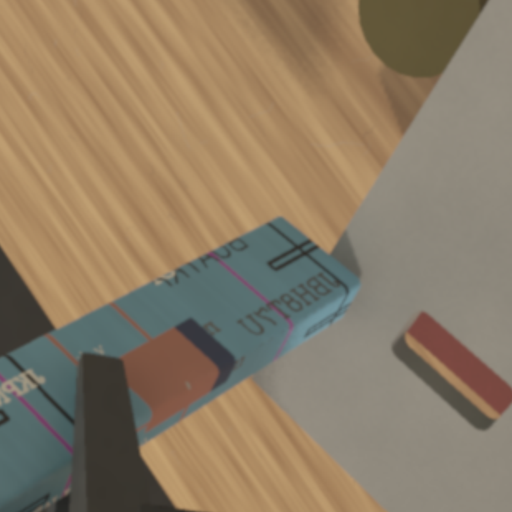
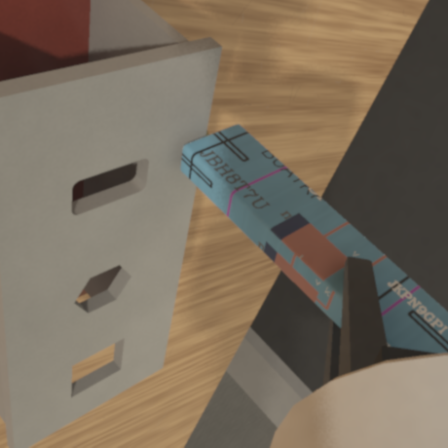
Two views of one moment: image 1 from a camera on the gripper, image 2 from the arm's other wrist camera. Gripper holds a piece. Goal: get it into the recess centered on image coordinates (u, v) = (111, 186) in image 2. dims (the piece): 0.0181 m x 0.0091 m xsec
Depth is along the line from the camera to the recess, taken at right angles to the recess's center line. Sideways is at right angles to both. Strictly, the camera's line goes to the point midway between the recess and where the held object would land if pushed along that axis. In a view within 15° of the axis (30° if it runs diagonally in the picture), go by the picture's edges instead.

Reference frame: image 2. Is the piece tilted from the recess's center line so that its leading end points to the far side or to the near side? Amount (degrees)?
1 degree to the near side
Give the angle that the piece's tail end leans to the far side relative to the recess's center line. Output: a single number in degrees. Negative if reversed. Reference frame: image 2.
1
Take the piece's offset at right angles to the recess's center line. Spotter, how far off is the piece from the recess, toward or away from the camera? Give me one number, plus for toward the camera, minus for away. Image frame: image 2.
-14.6 mm
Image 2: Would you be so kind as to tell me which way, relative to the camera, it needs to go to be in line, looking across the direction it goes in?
Toward the camera
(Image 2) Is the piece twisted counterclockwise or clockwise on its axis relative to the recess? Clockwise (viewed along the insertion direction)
counterclockwise
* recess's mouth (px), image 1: (450, 370)
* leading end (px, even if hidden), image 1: (312, 265)
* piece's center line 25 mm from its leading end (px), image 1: (216, 320)
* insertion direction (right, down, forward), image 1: [0.70, -0.35, 0.63]
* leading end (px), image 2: (208, 145)
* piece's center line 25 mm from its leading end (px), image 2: (272, 205)
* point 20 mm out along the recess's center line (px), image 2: (163, 241)
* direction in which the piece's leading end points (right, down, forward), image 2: [-0.70, -0.62, 0.36]
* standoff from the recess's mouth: 0.2 mm
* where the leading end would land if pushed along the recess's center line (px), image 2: (208, 144)
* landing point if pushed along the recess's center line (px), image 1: (313, 264)
